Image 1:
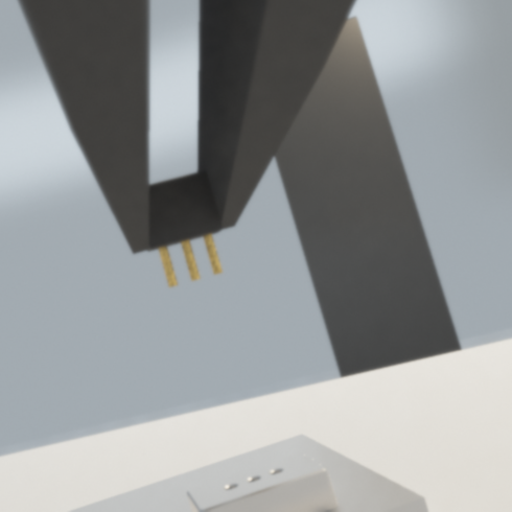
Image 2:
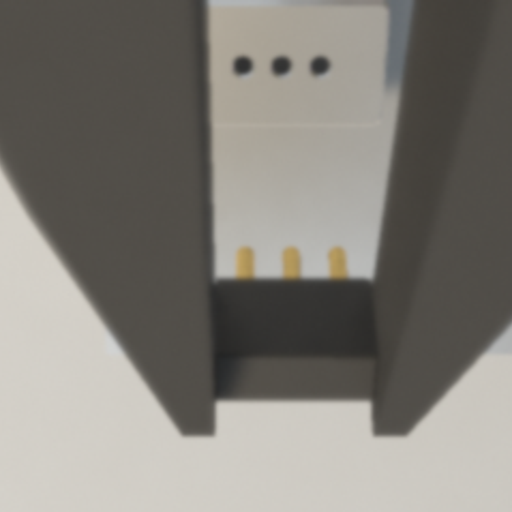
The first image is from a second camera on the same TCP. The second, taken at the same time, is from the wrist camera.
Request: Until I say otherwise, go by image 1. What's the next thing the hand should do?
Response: It's lined up and straight, so push it straight in.
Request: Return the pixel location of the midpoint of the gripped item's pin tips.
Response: [196, 280]
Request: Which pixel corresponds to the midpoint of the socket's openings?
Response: [253, 479]
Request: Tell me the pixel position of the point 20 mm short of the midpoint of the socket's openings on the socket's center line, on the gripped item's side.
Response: [227, 385]
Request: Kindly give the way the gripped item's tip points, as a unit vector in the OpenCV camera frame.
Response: [0.27, 0.96, -0.08]
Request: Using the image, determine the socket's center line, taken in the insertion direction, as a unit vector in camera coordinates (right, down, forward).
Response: [0.27, 0.96, -0.08]
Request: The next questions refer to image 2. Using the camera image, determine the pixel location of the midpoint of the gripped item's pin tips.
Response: [291, 253]
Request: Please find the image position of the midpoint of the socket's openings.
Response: [281, 66]
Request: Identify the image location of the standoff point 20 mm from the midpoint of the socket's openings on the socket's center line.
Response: [285, 145]
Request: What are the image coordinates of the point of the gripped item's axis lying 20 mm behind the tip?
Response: [295, 366]
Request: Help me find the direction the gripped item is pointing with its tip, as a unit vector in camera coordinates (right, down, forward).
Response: [0.00, -0.72, 0.69]
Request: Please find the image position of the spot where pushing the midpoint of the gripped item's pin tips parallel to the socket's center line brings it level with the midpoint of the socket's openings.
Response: [283, 66]
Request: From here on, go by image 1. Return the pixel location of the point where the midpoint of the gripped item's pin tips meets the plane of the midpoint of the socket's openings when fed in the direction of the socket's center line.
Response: [253, 479]
